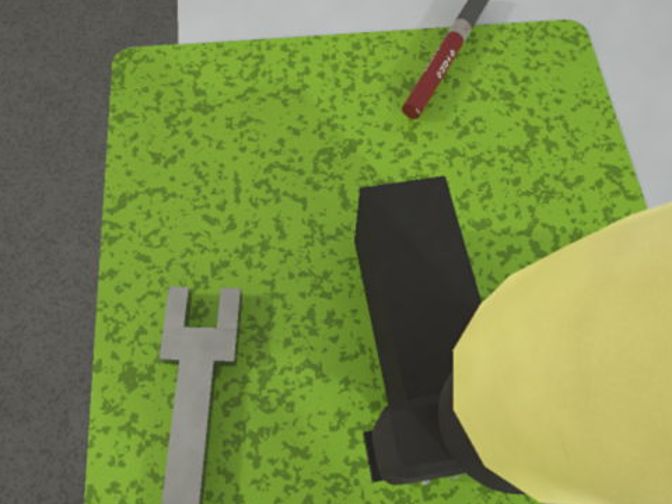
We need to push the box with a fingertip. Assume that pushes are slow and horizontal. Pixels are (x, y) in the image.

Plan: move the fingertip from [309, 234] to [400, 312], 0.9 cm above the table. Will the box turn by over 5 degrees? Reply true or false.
true
